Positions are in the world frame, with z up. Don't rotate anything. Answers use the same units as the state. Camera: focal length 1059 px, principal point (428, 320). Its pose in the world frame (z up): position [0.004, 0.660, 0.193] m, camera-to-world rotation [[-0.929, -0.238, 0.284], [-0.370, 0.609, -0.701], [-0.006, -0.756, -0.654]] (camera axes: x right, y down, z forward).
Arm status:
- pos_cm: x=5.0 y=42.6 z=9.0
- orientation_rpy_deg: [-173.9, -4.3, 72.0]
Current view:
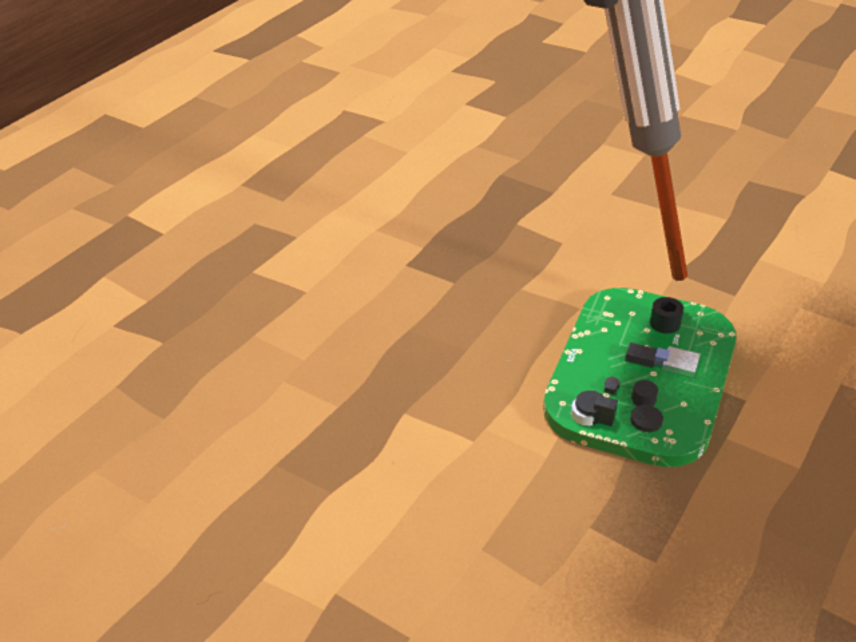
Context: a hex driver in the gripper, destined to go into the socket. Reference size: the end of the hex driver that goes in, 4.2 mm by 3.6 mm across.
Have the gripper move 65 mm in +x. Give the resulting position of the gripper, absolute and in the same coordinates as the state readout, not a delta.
x=11.5 y=42.6 z=9.0

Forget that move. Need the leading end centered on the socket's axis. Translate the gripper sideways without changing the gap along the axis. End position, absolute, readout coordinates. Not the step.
x=5.1 y=43.3 z=9.0
